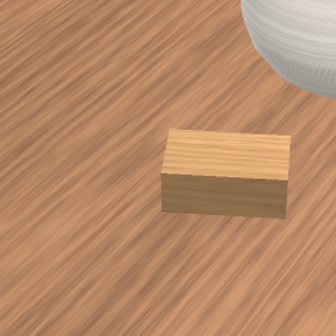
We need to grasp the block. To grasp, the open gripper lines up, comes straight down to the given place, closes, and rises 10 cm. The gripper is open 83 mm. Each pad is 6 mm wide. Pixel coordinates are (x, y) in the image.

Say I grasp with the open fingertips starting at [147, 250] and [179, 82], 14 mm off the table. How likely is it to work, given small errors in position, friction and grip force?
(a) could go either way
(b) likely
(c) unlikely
a
